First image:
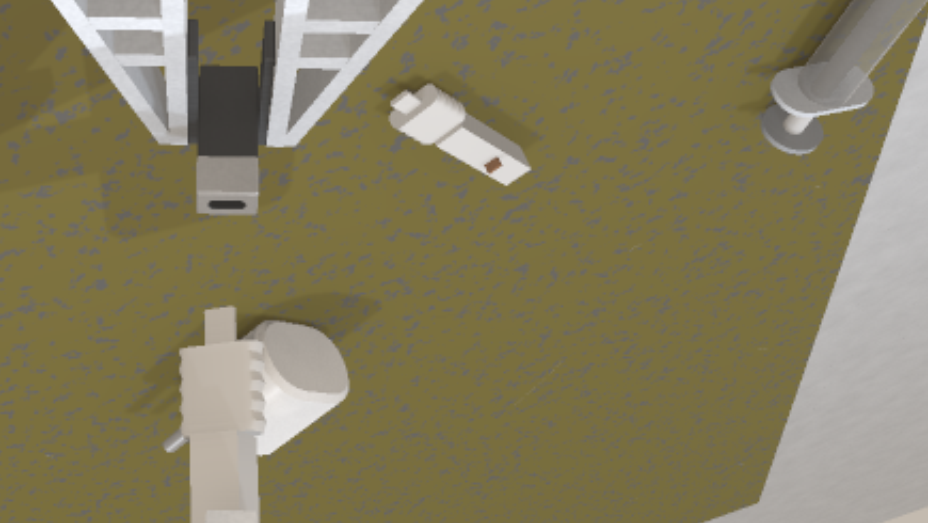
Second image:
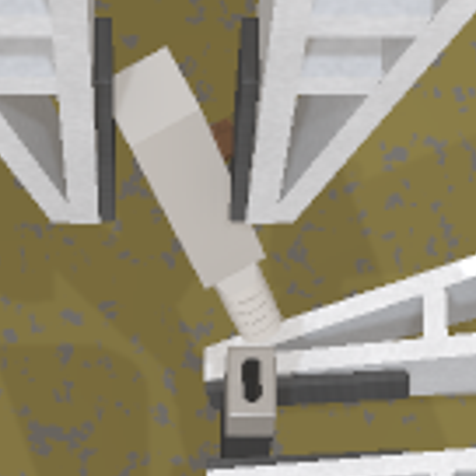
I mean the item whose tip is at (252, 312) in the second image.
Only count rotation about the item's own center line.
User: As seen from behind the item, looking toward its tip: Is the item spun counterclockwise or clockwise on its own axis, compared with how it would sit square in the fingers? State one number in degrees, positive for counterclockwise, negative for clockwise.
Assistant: 25

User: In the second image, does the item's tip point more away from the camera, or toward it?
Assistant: away

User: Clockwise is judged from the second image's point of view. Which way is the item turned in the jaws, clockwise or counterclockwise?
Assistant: counterclockwise

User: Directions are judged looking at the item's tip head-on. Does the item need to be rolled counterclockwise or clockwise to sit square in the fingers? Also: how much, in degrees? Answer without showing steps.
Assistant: counterclockwise, 25°

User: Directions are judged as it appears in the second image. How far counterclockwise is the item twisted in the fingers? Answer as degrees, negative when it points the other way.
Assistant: 25
